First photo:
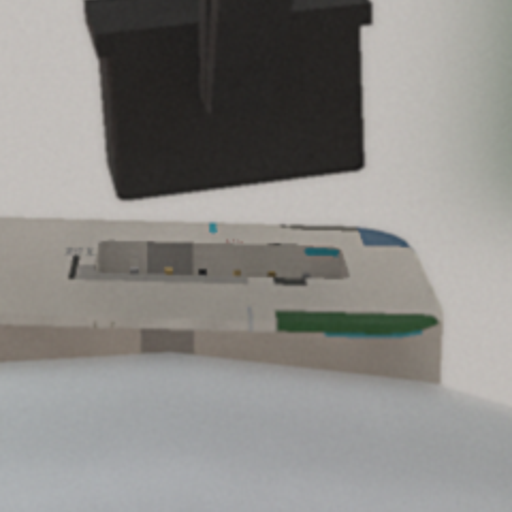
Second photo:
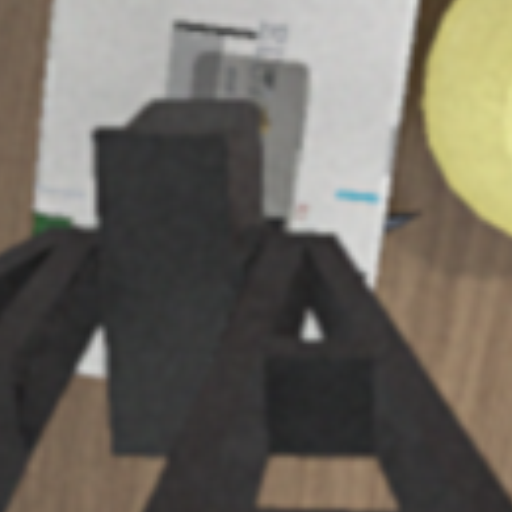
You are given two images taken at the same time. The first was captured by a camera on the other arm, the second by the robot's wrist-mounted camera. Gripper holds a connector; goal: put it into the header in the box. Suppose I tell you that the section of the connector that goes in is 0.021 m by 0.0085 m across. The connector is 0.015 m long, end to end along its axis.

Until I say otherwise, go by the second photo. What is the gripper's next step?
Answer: Swing the connector's back end 10° right and 6° to the far side, pivoting on its leading end. Roll it 9° clockwise, as seen from its back end. Move the connector 2.1 mm right and 0.6 mm to the near side. Then guide it straight in.

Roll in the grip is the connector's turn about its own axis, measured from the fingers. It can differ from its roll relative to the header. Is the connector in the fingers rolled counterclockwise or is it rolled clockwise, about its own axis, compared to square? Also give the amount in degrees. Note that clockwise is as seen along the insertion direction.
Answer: 0°

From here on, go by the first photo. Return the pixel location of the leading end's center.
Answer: [234, 166]

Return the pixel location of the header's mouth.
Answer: [220, 259]

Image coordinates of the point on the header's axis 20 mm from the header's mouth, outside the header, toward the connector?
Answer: [227, 30]

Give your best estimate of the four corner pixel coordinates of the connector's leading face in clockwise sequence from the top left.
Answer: [104, 161], [341, 131], [368, 172], [117, 204]

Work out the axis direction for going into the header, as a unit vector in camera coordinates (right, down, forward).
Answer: [-0.02, 0.99, 0.10]

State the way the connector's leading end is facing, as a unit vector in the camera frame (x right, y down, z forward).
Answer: [0.06, 0.96, 0.28]

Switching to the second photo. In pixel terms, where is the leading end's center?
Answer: [209, 238]

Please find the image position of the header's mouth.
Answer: [237, 189]

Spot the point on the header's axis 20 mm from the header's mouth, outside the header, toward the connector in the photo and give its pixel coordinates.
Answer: [238, 294]

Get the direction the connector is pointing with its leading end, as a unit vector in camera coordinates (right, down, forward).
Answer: [0.00, -0.12, 0.99]

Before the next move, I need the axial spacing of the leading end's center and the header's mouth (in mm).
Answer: 8.7

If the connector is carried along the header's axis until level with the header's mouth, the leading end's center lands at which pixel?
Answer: [210, 196]

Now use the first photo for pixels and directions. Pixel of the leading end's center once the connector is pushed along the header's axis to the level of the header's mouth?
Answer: [231, 266]

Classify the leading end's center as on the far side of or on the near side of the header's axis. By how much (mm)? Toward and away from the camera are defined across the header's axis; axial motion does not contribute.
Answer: 2.0 mm to the near side

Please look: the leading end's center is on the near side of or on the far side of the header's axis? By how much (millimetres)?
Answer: 2.0 mm to the near side
